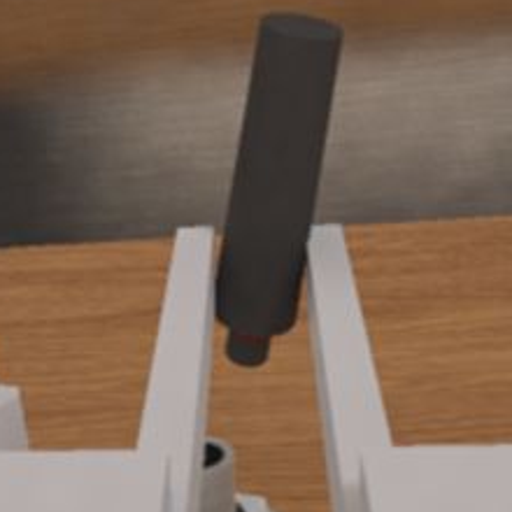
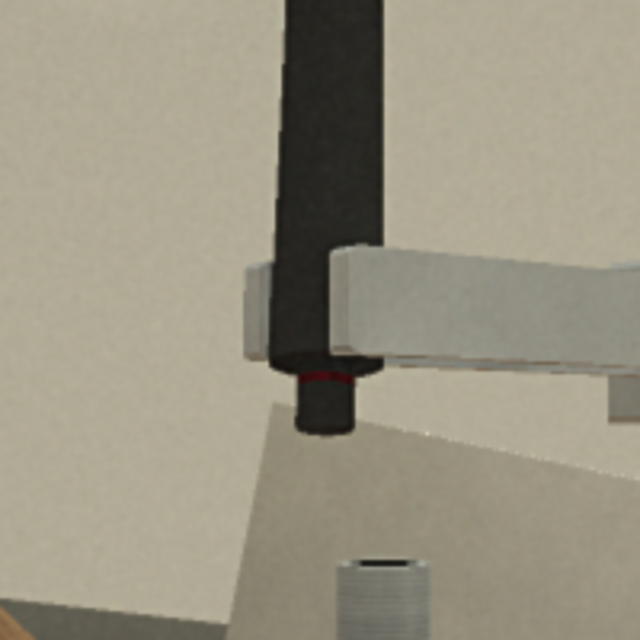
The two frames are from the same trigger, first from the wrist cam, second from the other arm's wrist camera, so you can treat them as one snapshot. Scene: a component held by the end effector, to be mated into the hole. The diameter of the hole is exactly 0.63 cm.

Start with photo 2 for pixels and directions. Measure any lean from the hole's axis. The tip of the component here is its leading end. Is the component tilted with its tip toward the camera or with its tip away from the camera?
It's tilted 12° with its tip toward the camera.
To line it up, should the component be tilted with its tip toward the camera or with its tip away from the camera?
Tilt it 12° with its tip away from the camera.
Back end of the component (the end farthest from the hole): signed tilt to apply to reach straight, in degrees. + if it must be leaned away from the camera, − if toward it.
-12°
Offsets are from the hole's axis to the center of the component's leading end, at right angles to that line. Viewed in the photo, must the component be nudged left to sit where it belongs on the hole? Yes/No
No
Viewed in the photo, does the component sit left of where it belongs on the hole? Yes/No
Yes
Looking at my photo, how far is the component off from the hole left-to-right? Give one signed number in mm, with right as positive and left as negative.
-5.5 mm
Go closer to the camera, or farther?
Closer.
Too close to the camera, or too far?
Too far.
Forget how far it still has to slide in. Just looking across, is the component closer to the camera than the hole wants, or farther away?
farther away
